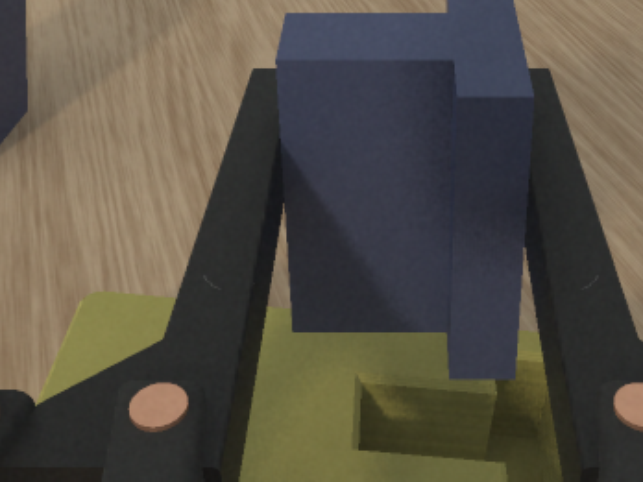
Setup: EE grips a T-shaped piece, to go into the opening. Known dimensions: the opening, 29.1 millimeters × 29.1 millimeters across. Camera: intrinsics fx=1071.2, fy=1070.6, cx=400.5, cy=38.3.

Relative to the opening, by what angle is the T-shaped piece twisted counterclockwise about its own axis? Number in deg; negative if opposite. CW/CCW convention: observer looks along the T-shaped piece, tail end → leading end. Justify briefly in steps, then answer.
Across its leading end, its midline runs from (296, 301) to (505, 301)
Matched to the opening, that would run from (296, 301) to (505, 301)
So it's rolled about 0°
Answer: 0

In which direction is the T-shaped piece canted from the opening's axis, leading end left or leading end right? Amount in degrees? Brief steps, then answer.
Leading end at (400, 301)
30 mm back along its center line: (400, 108)
If it were straight, that would be at (430, 101)
The difference has a component of 26.5 px left
At about 8.26 px/mm, that's 26.5 / 8.26 = 3.2 mm
Its tail end leans asin(3.2 / 30) = 6° that way, so its leading end points right
Answer: Right, 6 degrees

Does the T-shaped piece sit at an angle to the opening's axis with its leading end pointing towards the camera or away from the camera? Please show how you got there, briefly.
If it were straight, the T-shaped piece would be seen about 53° from end-on
It's seen about 48° from end-on
Its tail end leans 53 - 48 = 5° towards the camera, so its leading end points away from the camera
Answer: Away

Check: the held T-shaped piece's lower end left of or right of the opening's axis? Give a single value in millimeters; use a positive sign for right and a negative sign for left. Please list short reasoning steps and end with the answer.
Leading end at (400, 301), opening at (465, 418)
Gap along the axis ≈ 17.7 mm
Pushed straight in, it lands at (385, 404)
Its miss has a component of 80.5 px left
Scale that way ≈ 7.21 px/mm
Offset = 80.5 / 7.21 = 11.2 mm
Answer: -11.2
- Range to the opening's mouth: 15.8 cm
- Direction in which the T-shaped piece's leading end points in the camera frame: [0.00, 0.88, 0.47]
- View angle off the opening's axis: 48 degrees
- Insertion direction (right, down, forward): [-0.12, 0.91, 0.40]
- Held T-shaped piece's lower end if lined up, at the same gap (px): (484, 315)
